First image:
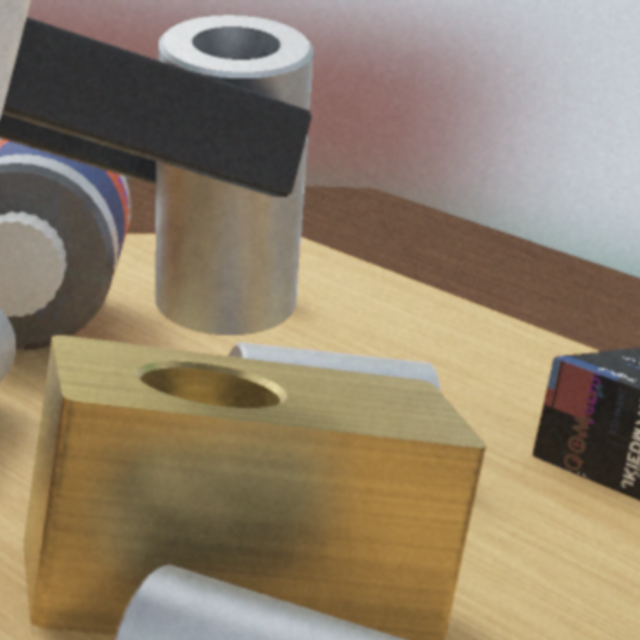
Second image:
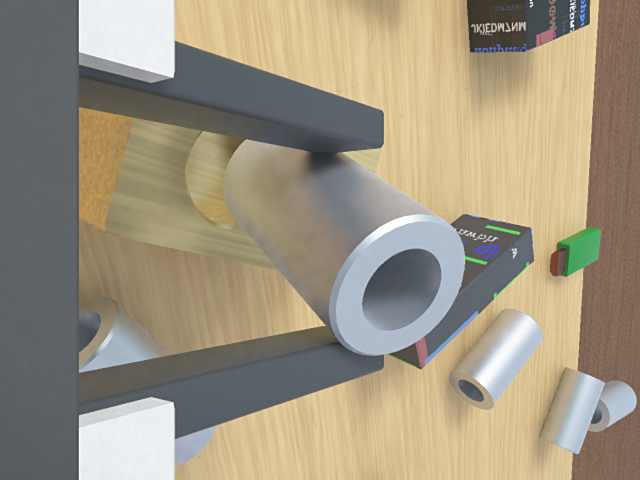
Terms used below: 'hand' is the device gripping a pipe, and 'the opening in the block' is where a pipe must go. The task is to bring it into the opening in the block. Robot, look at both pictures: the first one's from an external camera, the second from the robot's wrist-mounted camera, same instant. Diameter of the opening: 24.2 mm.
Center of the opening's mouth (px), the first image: (211, 383)
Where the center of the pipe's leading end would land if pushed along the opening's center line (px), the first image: (211, 383)
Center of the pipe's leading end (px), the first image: (225, 299)
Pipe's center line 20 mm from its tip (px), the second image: (323, 220)
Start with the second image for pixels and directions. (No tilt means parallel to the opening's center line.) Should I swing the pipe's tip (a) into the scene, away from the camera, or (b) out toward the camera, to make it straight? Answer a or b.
b
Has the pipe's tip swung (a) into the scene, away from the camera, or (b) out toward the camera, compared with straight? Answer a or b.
a
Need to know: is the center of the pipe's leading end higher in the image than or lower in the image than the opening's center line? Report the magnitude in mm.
0.1 mm higher
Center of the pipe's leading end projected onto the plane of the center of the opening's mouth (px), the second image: (236, 171)
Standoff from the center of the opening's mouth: 15.0 mm
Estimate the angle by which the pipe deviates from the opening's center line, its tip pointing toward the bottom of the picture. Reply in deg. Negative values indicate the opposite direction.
-15
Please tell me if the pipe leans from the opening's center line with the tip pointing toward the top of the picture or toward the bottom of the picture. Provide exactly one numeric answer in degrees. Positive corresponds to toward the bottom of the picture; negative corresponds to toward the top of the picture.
-15
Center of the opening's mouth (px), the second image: (236, 171)
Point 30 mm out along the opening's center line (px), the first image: (240, 211)
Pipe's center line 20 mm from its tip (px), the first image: (230, 192)
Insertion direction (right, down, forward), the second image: [-0.67, -0.21, 0.71]
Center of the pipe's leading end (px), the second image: (278, 180)
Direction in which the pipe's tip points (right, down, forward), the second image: [-0.45, -0.43, 0.78]
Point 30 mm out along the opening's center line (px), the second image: (328, 192)
